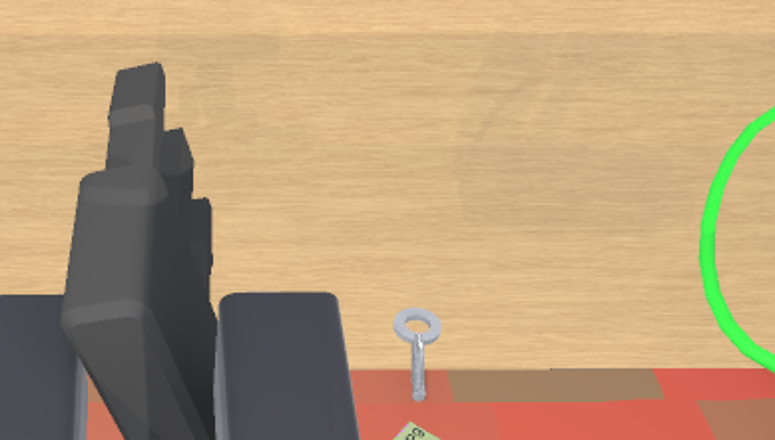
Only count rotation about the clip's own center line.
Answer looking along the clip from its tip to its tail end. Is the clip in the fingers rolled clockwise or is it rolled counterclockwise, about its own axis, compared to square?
Clockwise
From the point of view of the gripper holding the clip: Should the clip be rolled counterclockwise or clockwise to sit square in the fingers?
Clockwise
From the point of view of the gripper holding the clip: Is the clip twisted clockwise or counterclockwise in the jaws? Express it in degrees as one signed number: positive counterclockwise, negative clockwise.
+17
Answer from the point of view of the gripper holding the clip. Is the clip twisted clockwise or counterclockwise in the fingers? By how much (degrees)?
Counterclockwise, 17 deg
